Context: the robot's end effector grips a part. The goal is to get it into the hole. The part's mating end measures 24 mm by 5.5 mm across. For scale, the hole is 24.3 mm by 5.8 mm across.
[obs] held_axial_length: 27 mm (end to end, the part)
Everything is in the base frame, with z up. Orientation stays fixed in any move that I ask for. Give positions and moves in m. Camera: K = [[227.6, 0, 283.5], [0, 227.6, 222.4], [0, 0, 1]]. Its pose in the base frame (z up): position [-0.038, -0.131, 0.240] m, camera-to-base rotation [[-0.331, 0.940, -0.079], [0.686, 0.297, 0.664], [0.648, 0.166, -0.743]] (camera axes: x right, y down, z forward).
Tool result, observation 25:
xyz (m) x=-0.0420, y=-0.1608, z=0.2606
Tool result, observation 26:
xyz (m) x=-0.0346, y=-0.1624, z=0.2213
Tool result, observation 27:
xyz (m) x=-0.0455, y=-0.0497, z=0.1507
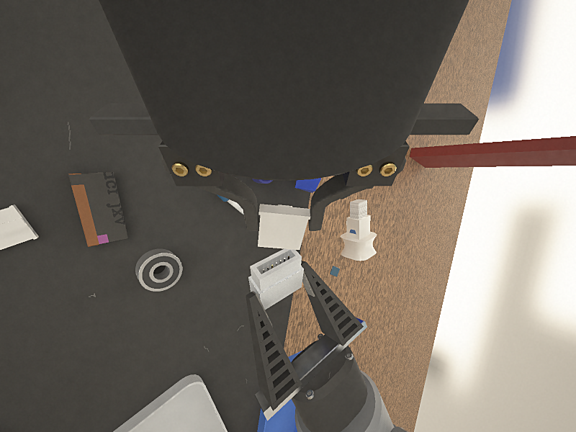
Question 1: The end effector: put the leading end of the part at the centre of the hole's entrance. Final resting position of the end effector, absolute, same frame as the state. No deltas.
x=-0.0357, y=-0.0444, z=0.1478
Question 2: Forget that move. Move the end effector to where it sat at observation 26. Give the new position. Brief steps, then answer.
Now at x=-0.0455, y=-0.0497, z=0.1507
Move by x=0.0109, y=-0.1127, z=0.0706
x: -0.0455 + 0.0109 = -0.0346
y: -0.0497 - 0.1127 = -0.1624
z: 0.1507 + 0.0706 = 0.2213
=> x=-0.0346, y=-0.1624, z=0.2213
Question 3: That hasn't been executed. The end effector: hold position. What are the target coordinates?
x=-0.0455, y=-0.0497, z=0.1507
